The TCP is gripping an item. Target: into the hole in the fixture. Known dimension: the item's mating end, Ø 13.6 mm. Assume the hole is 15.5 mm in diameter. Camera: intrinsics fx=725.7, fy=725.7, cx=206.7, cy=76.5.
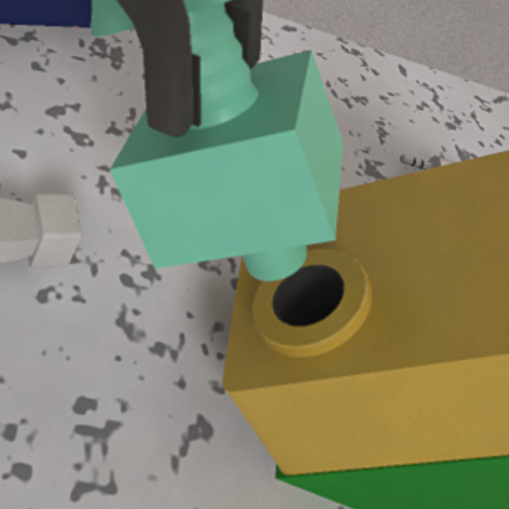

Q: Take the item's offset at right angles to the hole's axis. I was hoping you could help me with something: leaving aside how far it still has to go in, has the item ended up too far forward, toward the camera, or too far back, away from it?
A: back
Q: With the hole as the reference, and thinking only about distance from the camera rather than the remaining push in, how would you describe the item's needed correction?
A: Closer to the camera
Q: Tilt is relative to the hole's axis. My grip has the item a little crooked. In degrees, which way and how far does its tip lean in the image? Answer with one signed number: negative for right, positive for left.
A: 6°
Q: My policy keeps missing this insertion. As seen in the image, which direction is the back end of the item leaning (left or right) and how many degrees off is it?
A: Right, 6 degrees
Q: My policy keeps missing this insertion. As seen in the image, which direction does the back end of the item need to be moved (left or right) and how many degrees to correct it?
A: Left, 6 degrees
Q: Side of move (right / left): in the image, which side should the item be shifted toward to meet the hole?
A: Right
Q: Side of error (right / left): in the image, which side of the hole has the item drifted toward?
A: Left
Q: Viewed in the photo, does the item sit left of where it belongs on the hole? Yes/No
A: Yes
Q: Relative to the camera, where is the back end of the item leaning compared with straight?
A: Away from the camera
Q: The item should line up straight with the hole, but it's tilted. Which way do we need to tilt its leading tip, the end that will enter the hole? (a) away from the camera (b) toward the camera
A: a
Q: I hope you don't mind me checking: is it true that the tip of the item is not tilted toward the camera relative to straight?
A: No
